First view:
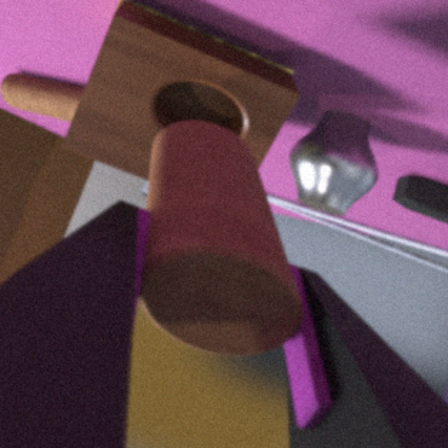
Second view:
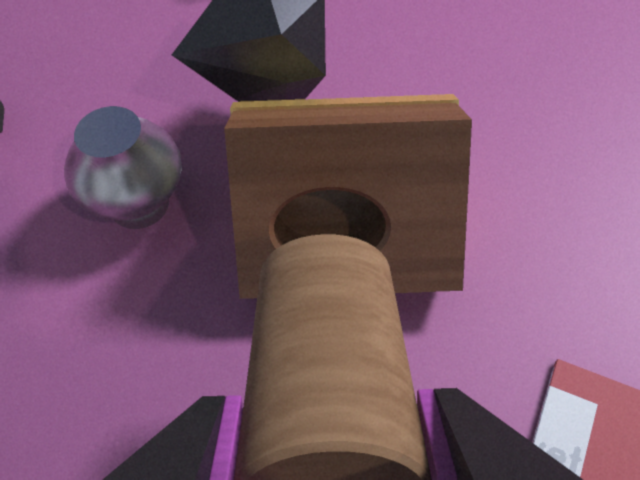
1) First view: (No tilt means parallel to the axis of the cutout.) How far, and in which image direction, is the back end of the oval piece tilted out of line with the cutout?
2° to the right
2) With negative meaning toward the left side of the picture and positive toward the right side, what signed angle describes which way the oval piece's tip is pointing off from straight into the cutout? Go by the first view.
-2°
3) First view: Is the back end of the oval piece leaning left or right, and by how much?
Right, 2°
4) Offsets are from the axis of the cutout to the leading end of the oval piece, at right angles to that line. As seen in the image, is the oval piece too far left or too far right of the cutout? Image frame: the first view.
Too far right
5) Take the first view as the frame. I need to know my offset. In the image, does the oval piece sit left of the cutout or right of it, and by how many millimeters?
Right of it, 1.3 mm
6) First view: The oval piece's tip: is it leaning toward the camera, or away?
away
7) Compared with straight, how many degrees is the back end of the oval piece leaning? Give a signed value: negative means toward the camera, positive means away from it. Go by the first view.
-5°
